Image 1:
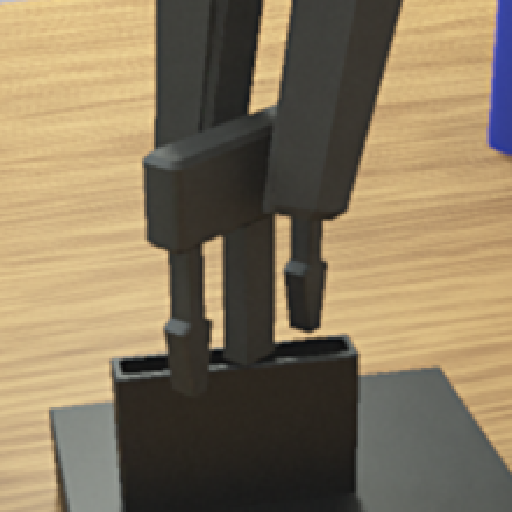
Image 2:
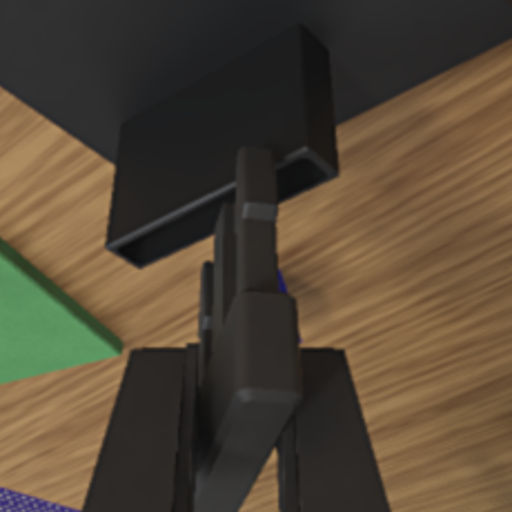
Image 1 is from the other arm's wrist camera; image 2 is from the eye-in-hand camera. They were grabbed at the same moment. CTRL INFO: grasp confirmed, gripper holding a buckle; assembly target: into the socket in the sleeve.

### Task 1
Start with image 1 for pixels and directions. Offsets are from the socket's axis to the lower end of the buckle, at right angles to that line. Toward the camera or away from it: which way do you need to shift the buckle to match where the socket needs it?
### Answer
Away

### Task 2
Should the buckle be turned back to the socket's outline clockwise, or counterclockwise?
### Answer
clockwise

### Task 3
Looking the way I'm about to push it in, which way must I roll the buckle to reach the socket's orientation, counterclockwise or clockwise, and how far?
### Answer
Clockwise, 39°.

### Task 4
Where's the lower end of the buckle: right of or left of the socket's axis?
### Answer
Right

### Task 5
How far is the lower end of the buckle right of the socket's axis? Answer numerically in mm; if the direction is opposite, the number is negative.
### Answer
2.5

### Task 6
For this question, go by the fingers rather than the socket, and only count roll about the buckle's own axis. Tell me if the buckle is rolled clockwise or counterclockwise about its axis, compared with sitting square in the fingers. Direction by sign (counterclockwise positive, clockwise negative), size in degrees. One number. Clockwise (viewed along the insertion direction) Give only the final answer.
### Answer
-11
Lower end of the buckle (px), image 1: (249,356)
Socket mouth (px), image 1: (234,355)
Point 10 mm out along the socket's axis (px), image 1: (233,300)
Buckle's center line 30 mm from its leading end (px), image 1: (248,182)
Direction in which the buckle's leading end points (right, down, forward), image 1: [0.01, 0.82, 0.57]
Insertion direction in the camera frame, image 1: [0.02, 0.82, 0.57]
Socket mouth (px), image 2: (216,214)
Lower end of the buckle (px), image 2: (234,216)
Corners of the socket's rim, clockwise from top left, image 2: (113,249), (305,155), (330,176), (140,266)
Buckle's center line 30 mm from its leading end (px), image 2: (234,400)
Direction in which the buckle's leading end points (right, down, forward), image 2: [-0.03, -0.71, 0.71]
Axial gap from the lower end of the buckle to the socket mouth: 0.3 mm
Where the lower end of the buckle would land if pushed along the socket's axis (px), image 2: (234,214)
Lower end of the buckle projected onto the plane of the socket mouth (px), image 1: (249,358)

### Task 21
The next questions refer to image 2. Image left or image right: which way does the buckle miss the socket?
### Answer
Image right
